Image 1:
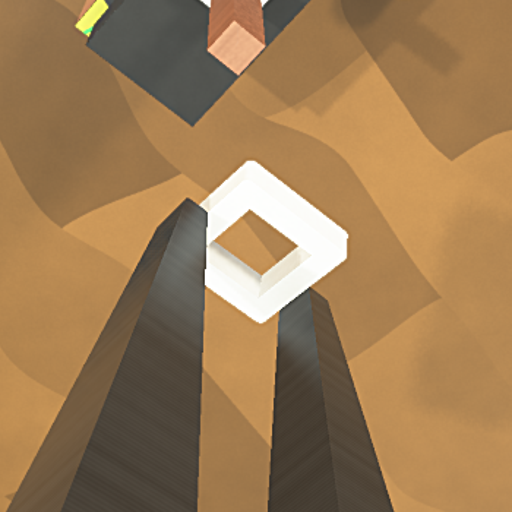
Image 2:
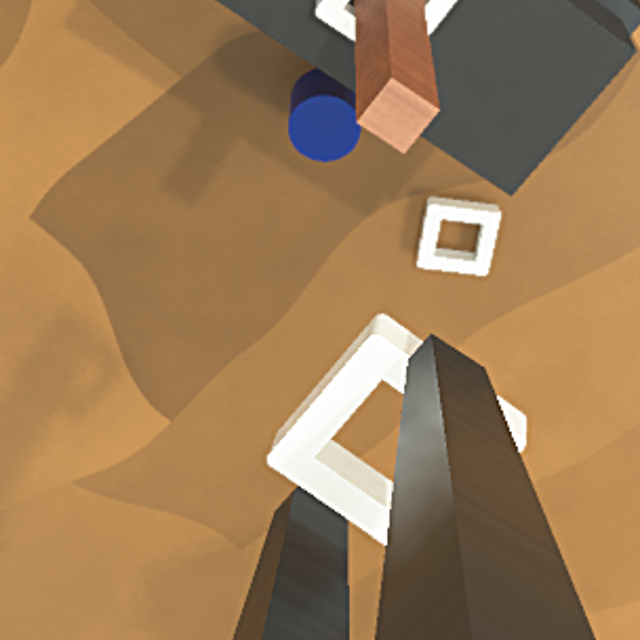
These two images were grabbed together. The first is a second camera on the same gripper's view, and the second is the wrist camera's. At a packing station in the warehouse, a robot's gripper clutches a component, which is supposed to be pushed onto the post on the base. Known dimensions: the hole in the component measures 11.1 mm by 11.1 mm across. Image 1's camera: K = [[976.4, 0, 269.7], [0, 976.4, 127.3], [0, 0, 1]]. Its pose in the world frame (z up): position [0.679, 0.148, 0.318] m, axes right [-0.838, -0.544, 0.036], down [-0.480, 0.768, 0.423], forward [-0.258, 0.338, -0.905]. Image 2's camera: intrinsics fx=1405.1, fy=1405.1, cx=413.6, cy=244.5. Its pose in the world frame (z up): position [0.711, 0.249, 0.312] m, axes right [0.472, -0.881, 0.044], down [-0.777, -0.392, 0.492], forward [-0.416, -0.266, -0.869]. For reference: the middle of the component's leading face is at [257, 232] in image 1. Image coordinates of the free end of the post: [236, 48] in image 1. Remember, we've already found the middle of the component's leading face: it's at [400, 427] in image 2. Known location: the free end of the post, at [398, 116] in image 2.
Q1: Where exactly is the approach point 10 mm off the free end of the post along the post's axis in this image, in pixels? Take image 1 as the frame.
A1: [236, 66]
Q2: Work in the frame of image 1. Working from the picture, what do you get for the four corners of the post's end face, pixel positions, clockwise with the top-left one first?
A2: [234, 20], [265, 46], [238, 75], [207, 50]
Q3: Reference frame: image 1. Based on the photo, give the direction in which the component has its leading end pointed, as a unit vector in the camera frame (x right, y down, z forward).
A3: [0.09, -0.54, 0.84]
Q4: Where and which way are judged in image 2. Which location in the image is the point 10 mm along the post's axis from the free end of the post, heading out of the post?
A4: [400, 147]
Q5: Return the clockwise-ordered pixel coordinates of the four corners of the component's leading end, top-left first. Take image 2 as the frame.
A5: [380, 309], [530, 417], [418, 537], [273, 436]
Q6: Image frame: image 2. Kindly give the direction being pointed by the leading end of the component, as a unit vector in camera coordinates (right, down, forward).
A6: [0.10, -0.38, 0.92]
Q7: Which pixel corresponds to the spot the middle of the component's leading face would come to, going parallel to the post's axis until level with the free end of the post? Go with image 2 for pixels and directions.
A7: [383, 135]
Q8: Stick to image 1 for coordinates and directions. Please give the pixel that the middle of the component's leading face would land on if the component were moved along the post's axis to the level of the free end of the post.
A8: [249, 59]
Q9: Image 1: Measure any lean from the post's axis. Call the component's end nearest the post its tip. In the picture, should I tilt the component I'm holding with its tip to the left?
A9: Yes
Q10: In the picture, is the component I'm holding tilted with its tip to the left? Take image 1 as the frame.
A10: No
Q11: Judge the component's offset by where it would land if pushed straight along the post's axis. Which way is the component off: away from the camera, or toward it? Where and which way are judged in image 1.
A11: away
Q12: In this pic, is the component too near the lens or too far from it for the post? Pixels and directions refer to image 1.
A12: Too far
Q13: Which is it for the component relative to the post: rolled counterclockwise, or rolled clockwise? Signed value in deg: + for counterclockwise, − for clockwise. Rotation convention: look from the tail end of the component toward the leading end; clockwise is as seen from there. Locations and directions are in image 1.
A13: 0
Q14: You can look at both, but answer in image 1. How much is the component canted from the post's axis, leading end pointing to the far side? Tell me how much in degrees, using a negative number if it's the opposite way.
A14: -8
